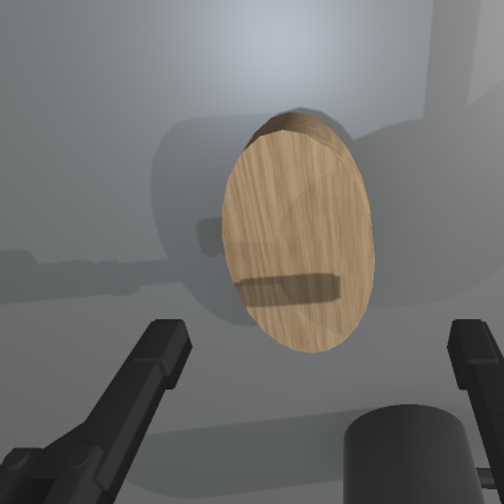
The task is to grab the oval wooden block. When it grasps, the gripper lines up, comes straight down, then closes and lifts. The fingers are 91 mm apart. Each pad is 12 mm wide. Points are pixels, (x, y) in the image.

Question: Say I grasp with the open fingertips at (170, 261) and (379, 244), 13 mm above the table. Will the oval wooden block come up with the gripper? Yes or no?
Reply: Yes
